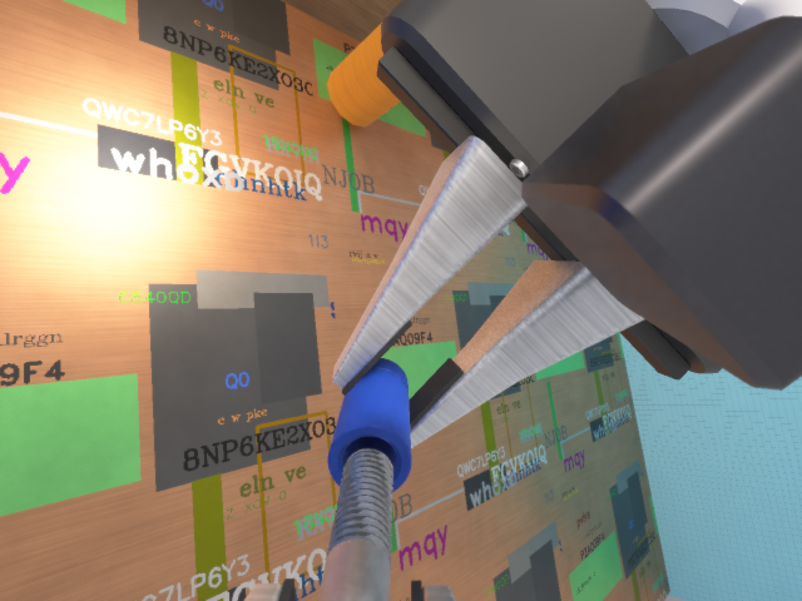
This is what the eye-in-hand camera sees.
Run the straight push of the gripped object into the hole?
Yes. It's lined up and straight, so slide it straight in.
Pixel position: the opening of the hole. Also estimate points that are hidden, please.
[369, 463]
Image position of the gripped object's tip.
[368, 468]
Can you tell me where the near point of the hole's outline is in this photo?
[372, 439]
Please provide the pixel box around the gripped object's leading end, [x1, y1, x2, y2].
[345, 447, 392, 489]
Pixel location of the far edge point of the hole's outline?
[366, 486]
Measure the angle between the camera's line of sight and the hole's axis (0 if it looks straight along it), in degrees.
35
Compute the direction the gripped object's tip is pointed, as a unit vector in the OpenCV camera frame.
[-0.01, -0.23, 0.97]
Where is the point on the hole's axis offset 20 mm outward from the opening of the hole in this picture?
[361, 540]
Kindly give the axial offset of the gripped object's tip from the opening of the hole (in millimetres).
2.0
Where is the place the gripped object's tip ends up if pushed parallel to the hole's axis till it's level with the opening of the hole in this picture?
[369, 462]
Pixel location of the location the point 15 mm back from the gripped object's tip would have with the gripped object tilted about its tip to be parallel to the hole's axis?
[362, 525]
